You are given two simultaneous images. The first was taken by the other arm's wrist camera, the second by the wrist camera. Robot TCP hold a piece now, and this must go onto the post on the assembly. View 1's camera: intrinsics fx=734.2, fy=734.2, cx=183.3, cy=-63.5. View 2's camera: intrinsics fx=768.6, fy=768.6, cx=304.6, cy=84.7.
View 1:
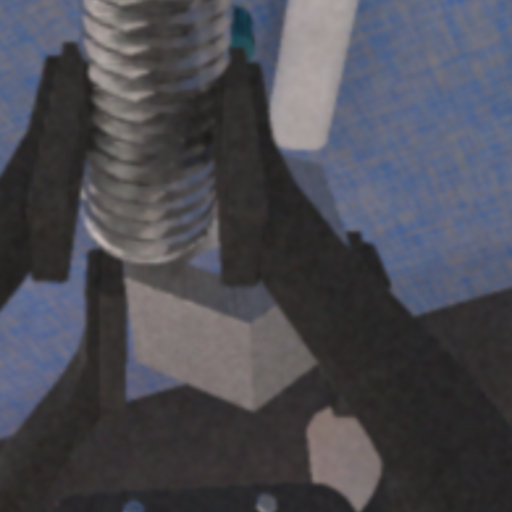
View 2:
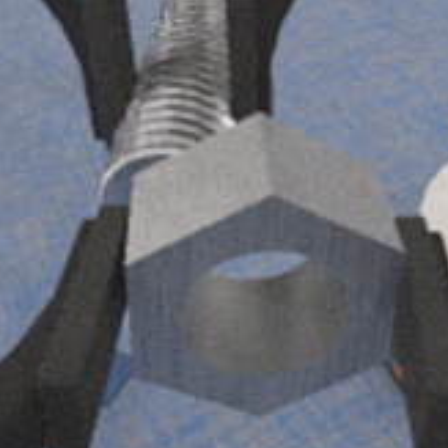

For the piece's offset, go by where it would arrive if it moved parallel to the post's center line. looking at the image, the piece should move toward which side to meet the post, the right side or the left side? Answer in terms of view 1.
the left side
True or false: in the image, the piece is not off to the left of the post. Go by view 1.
True
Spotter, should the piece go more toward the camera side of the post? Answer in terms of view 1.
Yes
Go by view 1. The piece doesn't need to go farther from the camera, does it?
No, it doesn't.
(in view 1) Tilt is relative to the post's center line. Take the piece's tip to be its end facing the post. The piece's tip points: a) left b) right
a
